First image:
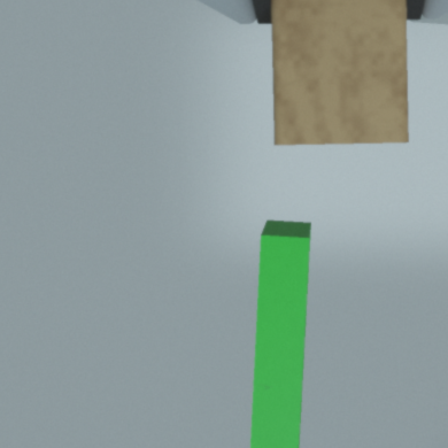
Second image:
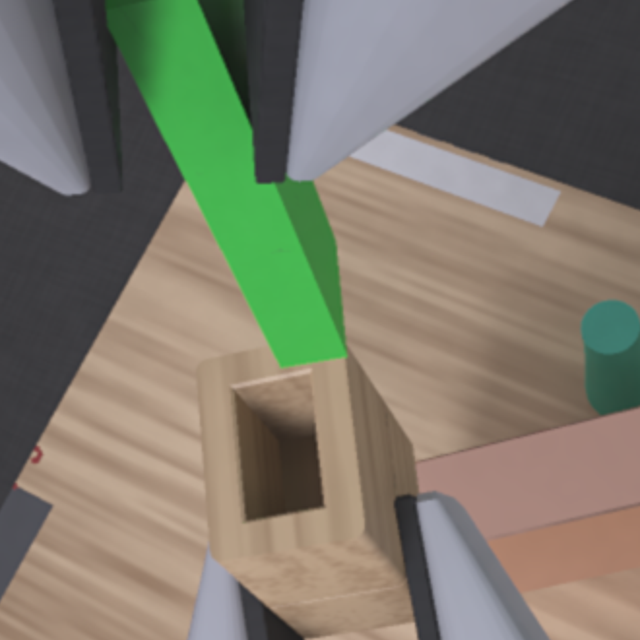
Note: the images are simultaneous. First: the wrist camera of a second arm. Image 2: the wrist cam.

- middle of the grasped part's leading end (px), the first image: (287, 228)
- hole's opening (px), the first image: (341, 141)
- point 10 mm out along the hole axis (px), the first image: (343, 235)
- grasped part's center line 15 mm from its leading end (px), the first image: (280, 357)
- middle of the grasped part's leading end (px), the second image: (308, 303)
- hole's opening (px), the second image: (277, 445)
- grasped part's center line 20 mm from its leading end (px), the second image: (247, 165)
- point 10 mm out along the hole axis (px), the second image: (239, 401)
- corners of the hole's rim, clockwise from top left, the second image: (232, 387), (309, 371), (323, 505), (244, 520)
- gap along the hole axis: 10 mm
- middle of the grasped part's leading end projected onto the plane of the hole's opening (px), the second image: (341, 352)
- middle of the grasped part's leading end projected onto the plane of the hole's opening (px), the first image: (285, 141)
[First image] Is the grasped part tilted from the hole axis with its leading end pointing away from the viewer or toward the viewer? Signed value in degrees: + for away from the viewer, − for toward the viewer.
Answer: -3.3
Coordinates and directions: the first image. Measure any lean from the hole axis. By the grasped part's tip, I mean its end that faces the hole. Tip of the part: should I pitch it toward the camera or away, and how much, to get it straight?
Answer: Away, 3.3°
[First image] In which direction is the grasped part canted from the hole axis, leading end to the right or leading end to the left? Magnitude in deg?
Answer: right, 4.2 deg
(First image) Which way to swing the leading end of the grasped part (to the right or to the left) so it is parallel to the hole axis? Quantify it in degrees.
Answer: left, 4.2 deg
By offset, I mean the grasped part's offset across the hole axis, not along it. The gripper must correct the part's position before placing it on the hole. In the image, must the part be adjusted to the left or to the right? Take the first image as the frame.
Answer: To the right
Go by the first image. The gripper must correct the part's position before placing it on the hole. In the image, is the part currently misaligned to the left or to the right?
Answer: To the left
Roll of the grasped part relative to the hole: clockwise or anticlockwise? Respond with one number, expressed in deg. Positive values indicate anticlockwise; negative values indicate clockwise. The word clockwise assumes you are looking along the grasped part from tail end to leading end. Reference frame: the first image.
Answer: -0.5
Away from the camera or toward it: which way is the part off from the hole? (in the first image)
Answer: away
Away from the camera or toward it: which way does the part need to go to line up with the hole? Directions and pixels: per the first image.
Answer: toward
